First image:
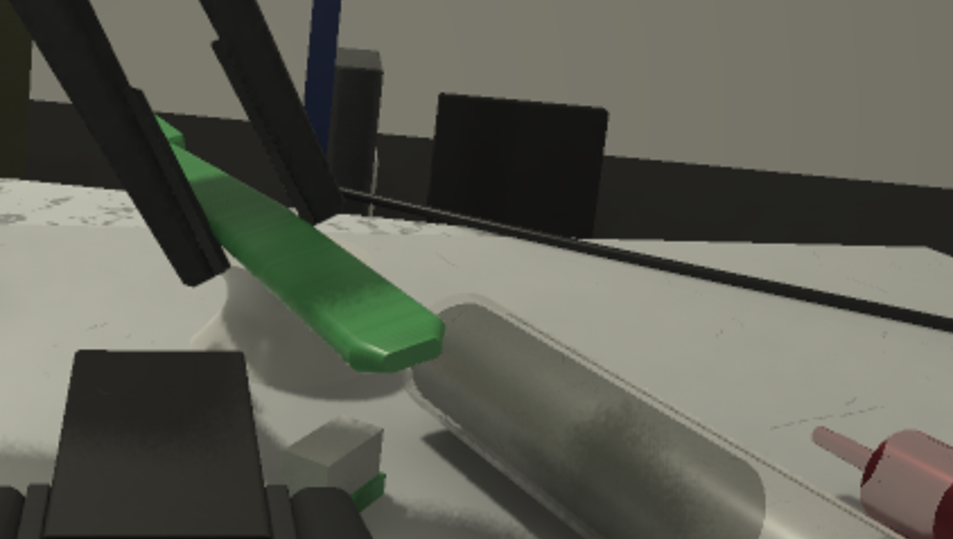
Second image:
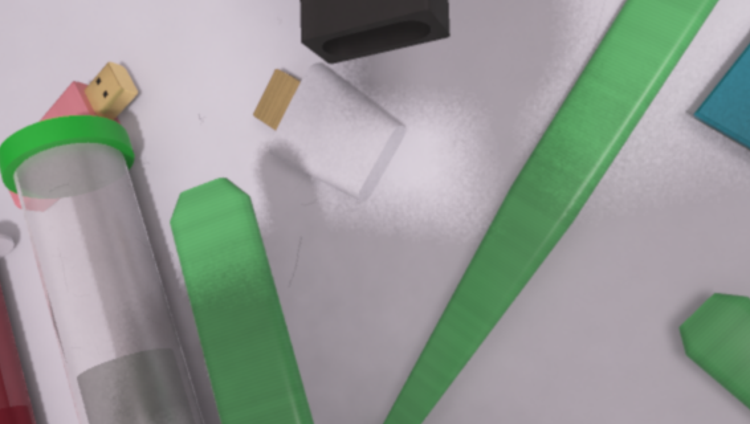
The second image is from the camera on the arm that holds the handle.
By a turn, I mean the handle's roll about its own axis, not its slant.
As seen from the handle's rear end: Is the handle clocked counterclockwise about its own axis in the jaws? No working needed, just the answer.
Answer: Yes
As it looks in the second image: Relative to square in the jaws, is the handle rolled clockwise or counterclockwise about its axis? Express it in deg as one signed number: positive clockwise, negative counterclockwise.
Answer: -16.9
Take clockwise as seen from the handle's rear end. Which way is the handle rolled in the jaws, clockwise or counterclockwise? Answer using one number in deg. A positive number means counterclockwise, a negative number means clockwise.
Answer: 16.9
